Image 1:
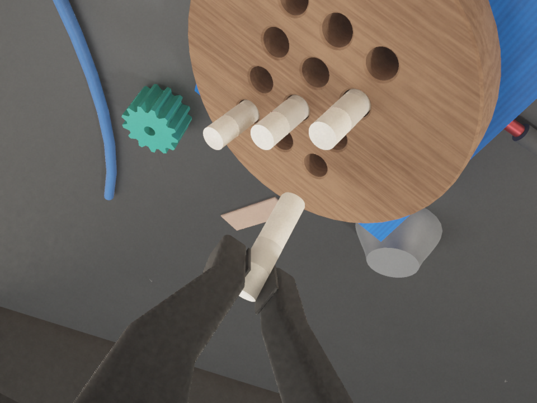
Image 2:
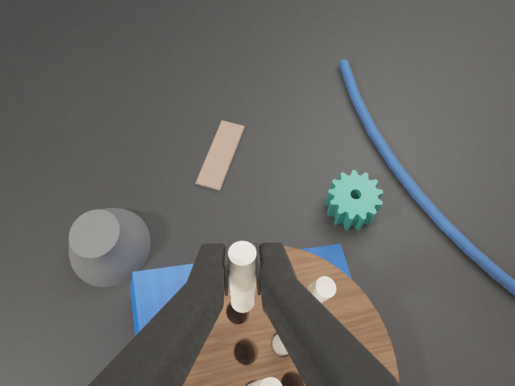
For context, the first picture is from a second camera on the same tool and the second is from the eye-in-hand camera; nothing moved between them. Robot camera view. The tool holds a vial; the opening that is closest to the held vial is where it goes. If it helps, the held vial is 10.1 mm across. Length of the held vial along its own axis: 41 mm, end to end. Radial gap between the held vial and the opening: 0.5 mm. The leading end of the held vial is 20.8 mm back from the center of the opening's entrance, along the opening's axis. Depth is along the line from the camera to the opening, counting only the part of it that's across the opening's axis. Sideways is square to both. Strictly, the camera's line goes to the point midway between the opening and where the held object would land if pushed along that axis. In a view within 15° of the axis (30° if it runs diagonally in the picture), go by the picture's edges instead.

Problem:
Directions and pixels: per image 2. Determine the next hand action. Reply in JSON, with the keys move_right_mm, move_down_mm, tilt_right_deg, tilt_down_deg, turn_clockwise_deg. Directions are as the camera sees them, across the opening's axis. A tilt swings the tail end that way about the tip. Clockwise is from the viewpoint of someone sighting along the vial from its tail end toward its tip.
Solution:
{"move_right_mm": 3.2, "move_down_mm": -0.9, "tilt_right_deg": 15, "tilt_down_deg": 10, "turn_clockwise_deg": 0}

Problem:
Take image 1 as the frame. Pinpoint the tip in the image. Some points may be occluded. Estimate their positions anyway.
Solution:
[293, 199]

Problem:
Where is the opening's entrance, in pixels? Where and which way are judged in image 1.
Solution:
[314, 166]

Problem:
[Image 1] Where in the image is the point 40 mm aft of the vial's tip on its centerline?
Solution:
[244, 290]

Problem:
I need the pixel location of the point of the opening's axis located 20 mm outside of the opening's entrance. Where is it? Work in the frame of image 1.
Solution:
[288, 193]

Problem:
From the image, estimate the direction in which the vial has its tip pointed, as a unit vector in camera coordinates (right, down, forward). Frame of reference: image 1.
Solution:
[0.45, -0.79, 0.42]

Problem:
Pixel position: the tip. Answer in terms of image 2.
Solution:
[242, 302]

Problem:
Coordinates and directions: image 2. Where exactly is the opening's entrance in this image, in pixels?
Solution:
[238, 311]

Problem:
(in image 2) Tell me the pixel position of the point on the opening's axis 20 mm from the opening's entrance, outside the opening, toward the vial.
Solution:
[249, 301]

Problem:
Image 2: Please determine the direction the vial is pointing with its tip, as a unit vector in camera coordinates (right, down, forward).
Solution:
[-0.02, 0.62, 0.78]

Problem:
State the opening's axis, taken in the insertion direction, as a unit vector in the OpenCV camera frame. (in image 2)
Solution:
[-0.28, 0.45, 0.85]

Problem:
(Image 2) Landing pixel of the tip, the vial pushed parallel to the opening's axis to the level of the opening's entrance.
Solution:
[231, 313]

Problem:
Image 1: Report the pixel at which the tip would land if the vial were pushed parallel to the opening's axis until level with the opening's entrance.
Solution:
[321, 171]

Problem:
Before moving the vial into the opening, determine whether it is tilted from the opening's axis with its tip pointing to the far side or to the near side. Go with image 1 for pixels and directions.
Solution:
Near side

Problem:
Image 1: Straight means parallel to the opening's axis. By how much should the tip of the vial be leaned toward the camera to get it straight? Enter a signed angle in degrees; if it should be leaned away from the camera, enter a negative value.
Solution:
-12°

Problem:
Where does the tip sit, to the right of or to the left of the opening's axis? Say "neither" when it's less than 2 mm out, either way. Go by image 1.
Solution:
Right

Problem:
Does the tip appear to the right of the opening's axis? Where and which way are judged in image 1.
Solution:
Yes
